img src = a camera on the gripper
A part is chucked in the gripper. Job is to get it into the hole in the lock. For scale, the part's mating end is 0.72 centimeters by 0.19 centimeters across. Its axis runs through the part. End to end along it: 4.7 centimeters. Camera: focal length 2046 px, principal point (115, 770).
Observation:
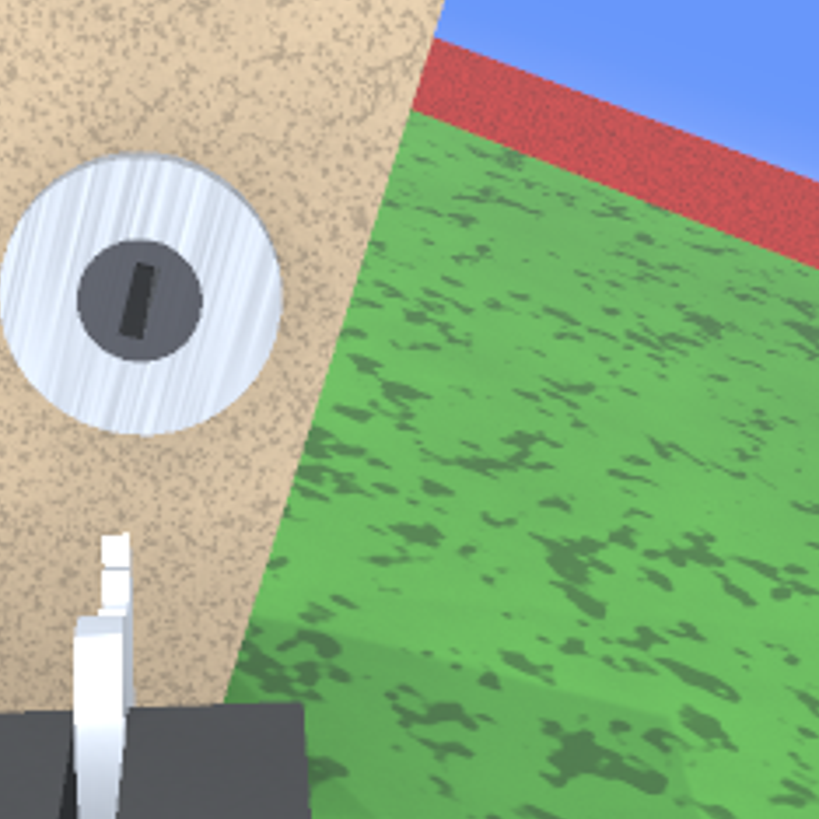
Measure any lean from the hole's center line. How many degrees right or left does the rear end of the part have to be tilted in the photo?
3.0° left.
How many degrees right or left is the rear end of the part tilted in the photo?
3.0° right.
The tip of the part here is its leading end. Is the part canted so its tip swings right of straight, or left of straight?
Left
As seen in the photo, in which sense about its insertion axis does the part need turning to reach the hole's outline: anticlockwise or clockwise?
clockwise
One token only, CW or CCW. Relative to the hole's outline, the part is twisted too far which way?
CCW
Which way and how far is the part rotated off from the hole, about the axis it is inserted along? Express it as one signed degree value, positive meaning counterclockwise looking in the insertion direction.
+17.9°
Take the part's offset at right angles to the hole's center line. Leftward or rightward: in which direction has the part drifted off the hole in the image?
Rightward
